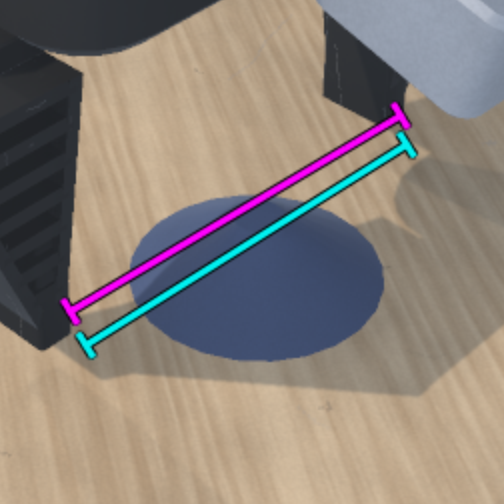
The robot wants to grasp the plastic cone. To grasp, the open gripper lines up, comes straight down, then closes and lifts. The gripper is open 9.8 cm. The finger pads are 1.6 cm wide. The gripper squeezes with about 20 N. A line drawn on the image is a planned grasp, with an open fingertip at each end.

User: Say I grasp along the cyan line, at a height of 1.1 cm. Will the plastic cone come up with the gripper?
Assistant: No.
